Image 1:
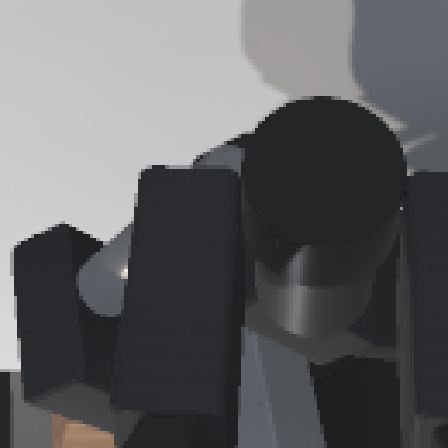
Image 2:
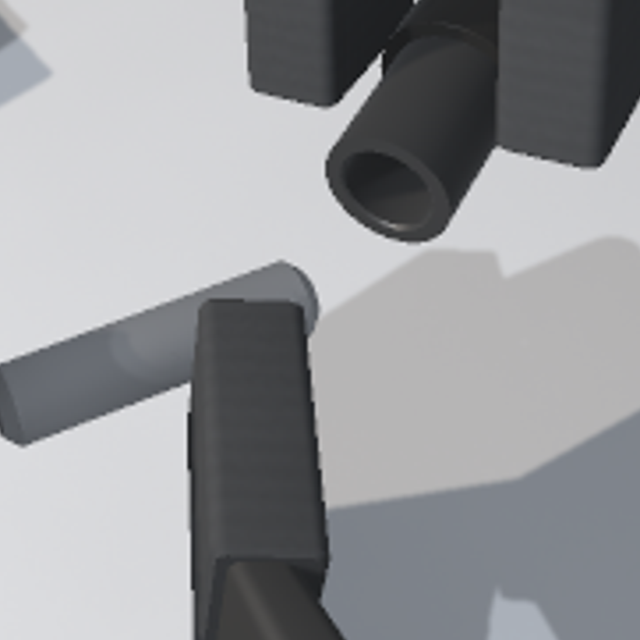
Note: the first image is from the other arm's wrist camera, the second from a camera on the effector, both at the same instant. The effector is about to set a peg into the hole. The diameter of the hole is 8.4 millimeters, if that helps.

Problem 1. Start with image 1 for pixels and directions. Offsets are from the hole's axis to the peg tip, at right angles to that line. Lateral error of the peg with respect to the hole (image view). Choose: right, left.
Left
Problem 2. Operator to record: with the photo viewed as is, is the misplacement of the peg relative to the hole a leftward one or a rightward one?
Leftward
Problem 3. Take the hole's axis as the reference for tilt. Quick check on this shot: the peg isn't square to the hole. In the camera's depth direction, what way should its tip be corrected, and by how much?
Toward the camera, 8°
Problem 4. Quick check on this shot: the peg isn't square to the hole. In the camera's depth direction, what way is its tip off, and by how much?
Away from the camera, 8°
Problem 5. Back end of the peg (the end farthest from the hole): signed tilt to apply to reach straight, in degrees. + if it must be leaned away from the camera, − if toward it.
8°
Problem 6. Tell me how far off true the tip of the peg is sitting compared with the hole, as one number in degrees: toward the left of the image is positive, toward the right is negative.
-33°
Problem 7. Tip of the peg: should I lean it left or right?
Left.
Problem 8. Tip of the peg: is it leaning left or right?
Right.
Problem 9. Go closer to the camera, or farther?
Closer.
